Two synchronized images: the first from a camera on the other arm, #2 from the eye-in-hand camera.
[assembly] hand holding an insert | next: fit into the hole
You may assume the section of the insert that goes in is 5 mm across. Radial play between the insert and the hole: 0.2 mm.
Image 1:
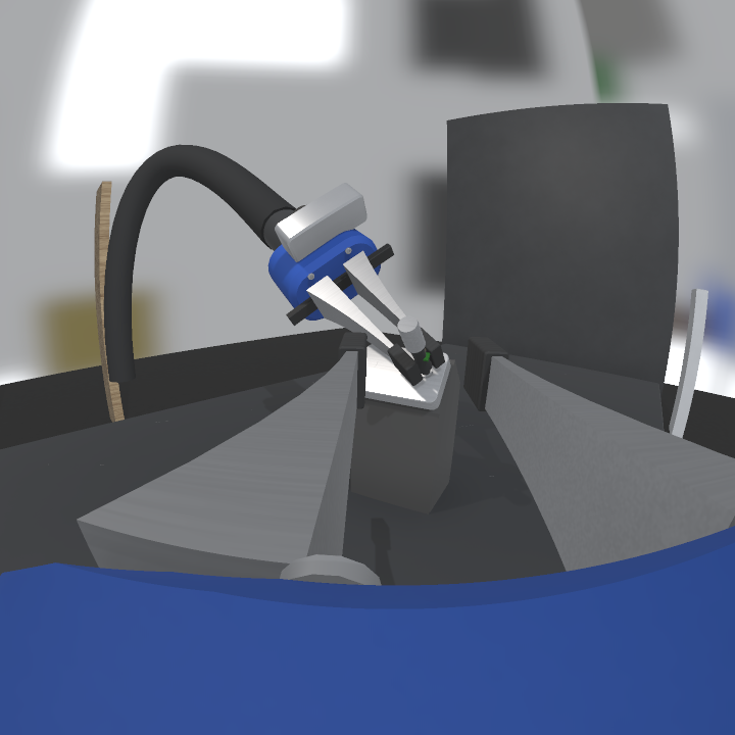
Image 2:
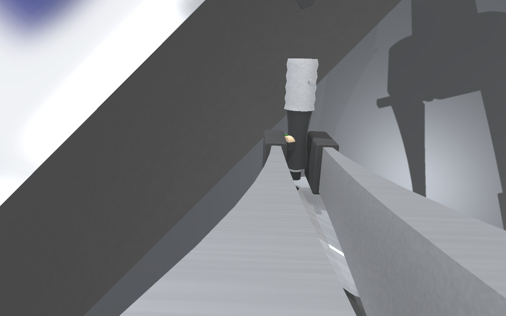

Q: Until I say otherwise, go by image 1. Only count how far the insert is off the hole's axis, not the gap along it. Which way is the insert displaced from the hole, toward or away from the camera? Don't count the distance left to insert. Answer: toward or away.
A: toward

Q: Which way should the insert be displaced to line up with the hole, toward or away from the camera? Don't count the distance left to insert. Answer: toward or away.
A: away
